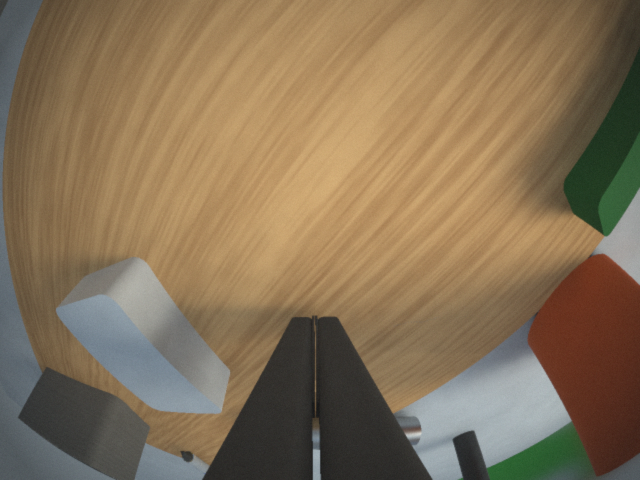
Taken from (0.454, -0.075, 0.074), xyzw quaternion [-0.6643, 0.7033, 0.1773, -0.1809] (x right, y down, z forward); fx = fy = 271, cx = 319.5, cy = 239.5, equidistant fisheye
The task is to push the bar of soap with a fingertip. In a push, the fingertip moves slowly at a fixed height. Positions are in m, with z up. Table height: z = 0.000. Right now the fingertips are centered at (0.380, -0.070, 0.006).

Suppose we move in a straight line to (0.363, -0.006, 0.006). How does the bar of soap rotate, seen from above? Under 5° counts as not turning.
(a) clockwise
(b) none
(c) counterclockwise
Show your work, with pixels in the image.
The push goes from (314, 326) to (175, 349).
In the image, it goes mostly left.
The center of mass is at (144, 349). Projected to the push's height, it's at (149, 341).
The push's line passes below the center of mass.
Pushing left, below the center of mass, turns it clockwise.
Answer: a
